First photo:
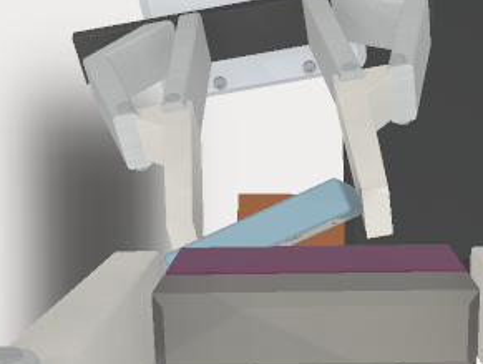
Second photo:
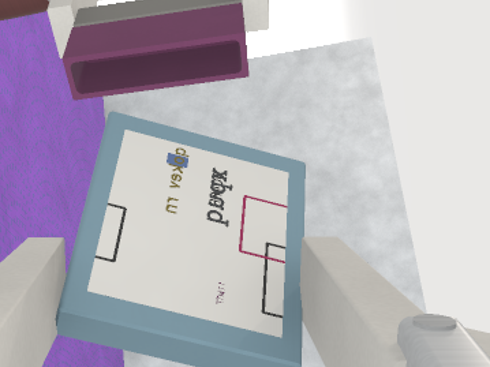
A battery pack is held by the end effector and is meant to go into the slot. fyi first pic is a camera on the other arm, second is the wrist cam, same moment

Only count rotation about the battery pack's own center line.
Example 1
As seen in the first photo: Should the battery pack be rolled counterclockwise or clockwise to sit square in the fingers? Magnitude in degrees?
Clockwise, 14°
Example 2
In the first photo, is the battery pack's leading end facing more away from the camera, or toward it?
Toward
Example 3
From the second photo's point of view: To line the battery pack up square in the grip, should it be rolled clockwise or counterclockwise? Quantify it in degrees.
Counterclockwise, 14°
